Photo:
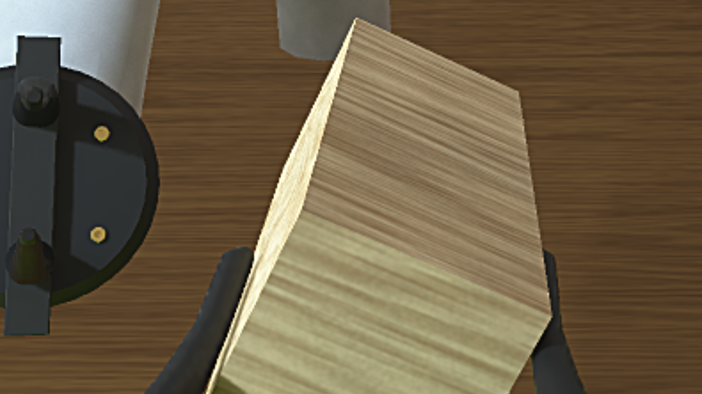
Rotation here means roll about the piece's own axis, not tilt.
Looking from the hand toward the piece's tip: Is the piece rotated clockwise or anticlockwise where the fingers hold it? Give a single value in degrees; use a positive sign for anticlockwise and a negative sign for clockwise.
-26
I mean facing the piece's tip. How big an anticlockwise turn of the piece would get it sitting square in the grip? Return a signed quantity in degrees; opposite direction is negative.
-26
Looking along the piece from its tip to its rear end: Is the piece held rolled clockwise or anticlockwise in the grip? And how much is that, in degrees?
anticlockwise, 26°
